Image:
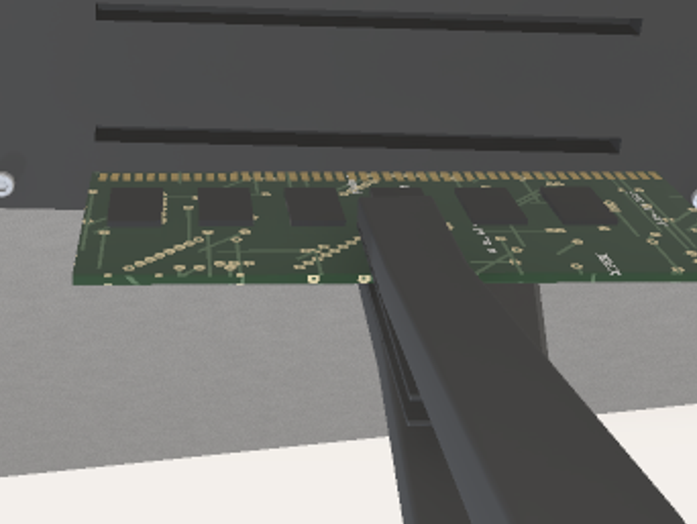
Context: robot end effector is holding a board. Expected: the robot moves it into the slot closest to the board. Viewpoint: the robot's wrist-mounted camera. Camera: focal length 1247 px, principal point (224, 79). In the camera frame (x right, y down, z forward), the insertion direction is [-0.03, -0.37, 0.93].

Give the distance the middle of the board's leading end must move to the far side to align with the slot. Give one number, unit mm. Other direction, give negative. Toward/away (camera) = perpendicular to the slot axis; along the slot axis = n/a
2.1
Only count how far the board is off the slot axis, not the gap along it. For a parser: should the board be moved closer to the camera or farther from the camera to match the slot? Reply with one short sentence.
It should be moved farther from the camera.
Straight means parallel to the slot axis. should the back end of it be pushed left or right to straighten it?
left
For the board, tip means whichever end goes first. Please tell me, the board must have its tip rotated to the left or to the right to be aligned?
To the right.
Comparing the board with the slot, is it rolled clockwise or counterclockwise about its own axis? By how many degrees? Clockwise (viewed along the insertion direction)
2° counterclockwise
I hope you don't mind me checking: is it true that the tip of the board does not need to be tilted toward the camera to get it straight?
No
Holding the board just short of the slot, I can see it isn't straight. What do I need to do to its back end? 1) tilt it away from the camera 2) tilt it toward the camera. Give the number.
1
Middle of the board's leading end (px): (376, 176)
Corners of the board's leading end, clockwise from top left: (106, 172), (642, 171), (641, 180), (107, 181)
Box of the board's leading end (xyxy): [106, 171, 642, 181]
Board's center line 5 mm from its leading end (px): (380, 186)
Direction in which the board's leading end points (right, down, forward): [-0.03, -0.28, 0.96]
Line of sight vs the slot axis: 26°
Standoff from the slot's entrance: 19.8 mm
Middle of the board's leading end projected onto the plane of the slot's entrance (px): (360, 128)
